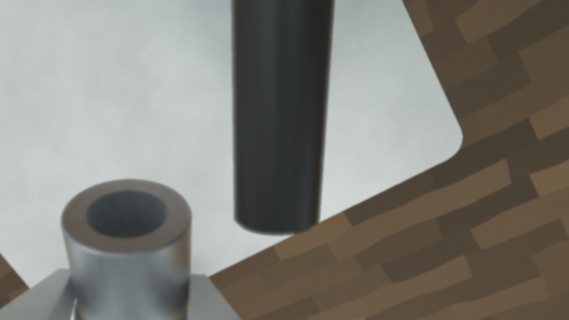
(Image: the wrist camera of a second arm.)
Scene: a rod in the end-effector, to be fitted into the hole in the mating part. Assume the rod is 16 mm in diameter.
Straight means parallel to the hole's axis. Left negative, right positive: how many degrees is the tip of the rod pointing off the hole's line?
5°
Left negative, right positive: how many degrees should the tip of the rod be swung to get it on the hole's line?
-5°
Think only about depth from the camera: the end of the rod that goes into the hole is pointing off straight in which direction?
Toward the camera
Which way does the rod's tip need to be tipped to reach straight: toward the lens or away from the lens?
Away from the lens, by 18°.
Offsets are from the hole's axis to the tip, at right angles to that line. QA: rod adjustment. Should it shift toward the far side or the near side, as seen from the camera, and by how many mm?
Far side, 6.8 mm
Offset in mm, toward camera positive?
6.8 mm
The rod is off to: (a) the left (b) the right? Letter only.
b
